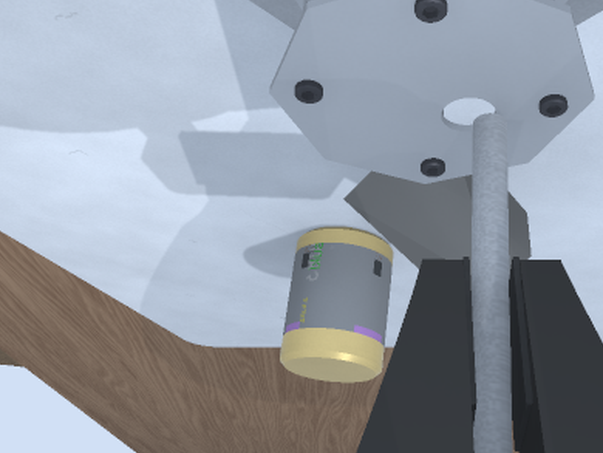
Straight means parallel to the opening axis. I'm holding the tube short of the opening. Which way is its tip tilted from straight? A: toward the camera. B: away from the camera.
B
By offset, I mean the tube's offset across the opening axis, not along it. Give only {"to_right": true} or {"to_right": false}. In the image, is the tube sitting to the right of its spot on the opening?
{"to_right": true}
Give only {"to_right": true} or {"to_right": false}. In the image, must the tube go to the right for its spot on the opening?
{"to_right": false}
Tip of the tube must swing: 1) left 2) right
1
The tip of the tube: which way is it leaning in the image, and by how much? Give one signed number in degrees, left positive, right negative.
-2°
